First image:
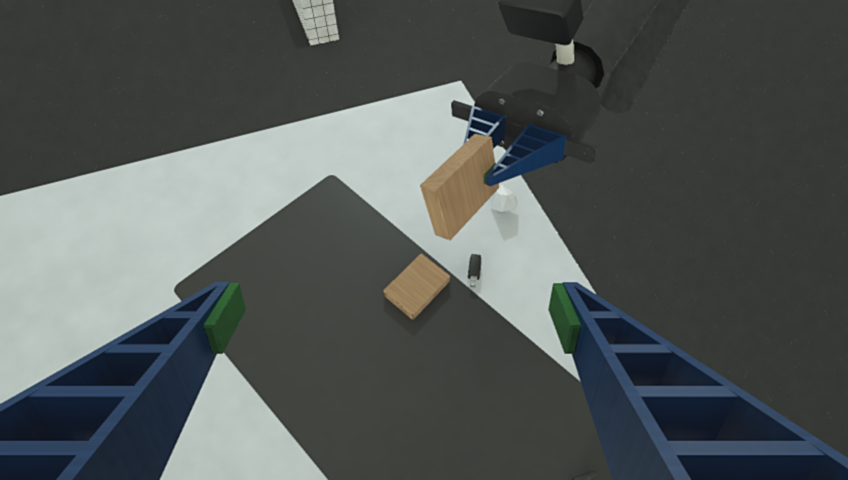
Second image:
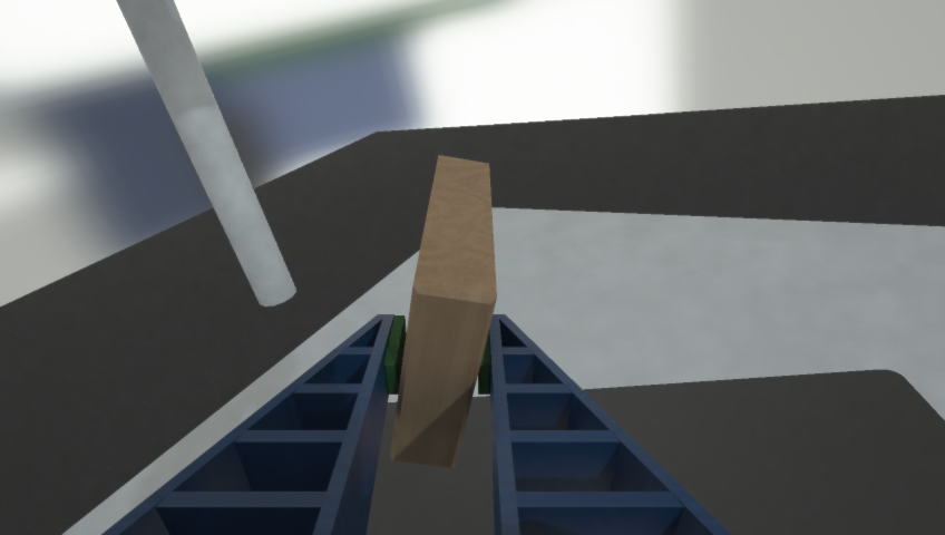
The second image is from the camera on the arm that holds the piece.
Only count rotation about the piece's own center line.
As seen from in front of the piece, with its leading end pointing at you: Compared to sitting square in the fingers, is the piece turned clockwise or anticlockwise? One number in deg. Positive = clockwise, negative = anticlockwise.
-9.9
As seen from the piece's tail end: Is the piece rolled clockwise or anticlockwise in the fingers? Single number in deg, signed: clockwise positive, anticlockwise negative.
9.9
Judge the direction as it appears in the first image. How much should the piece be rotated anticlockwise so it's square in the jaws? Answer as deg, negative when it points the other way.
-9.9
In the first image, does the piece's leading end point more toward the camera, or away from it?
Toward
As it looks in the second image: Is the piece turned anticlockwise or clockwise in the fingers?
Clockwise
